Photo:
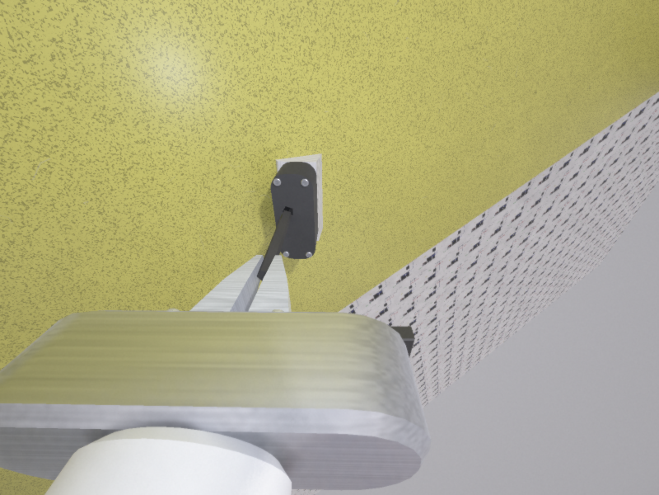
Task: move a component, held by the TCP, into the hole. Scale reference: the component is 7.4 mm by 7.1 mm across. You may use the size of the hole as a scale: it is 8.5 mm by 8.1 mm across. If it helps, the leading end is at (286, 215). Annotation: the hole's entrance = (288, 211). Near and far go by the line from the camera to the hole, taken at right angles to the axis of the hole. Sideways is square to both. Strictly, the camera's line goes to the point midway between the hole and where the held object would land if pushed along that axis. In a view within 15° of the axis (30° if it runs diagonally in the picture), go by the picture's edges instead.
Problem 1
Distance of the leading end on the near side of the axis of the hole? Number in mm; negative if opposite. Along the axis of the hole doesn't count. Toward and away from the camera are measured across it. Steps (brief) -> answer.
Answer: Leading end at (286, 215), hole at (288, 211)
Gap along the axis ≈ 6.0 mm
Pushed straight in, it lands at (288, 211)
Its miss has a component of 0.5 px to the near side
Scale that way ≈ 1.17 px/mm
Offset = 0.5 / 1.17 = 0.4 mm
=> 0.4
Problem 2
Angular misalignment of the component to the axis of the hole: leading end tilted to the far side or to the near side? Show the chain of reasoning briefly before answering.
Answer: If it were straight, the component would be seen about 31° from end-on
It's seen about 28° from end-on
Its rear end leans 31 - 28 = 3° to the near side, so its leading end points to the far side
=> Far side
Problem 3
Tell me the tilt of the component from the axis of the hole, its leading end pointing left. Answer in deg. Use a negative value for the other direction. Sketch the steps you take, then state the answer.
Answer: Leading end at (286, 215)
50 mm back along its center line: (271, 255)
If it were straight, that would be at (270, 257)
The difference has a component of 0.9 px right
At about 1.83 px/mm, that's 0.9 / 1.83 = 0.5 mm
Its rear end leans asin(0.5 / 50) = 1° that way, so its leading end points left
=> 1
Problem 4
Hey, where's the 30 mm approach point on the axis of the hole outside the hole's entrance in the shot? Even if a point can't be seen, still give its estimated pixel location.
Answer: (279, 233)
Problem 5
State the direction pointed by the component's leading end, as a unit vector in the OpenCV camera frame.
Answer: [0.02, -0.56, 0.83]
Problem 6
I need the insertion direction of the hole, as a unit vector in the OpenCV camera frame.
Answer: [0.04, -0.58, 0.81]
